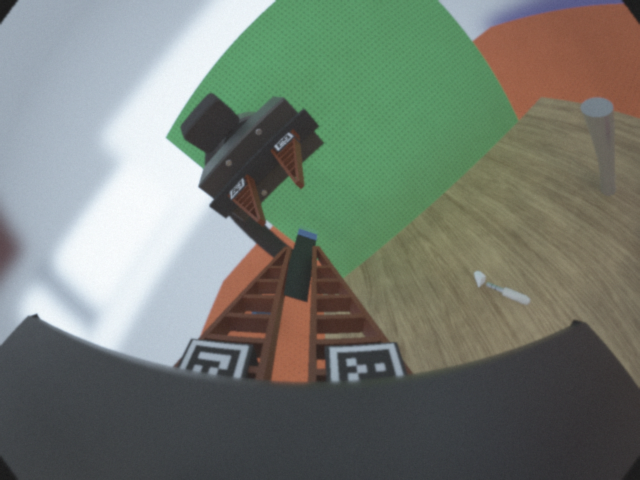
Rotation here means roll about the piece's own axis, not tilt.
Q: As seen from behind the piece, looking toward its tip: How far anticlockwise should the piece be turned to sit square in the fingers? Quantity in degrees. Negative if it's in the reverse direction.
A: 20
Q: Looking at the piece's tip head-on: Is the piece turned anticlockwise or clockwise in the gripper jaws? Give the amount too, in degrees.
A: 20 degrees anticlockwise
